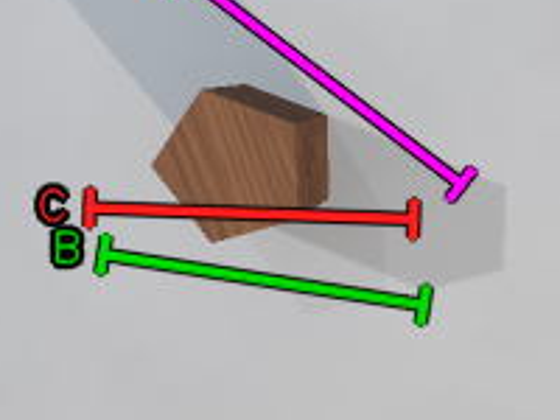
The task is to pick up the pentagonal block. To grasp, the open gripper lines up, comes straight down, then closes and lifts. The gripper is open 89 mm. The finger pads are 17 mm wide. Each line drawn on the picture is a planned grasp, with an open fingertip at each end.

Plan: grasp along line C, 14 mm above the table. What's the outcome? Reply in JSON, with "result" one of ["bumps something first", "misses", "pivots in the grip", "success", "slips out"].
{"result": "success"}
